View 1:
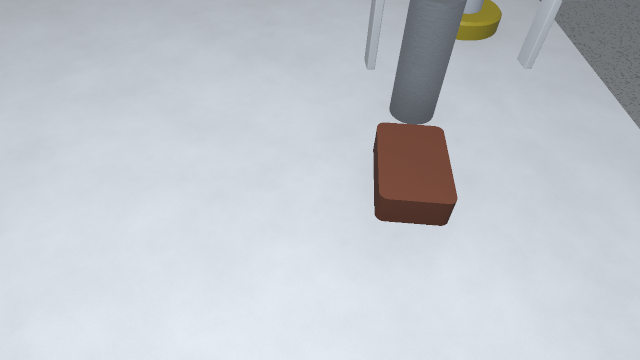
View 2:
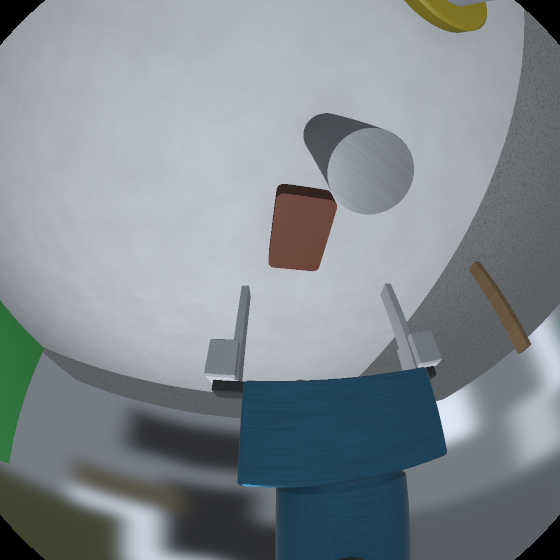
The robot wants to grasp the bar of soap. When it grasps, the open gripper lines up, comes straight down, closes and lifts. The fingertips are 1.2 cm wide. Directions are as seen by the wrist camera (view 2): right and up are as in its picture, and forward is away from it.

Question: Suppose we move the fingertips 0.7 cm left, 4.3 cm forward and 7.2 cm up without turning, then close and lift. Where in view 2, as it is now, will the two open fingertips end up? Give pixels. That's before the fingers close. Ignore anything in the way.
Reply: (249, 205) and (351, 205)

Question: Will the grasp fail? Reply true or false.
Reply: false
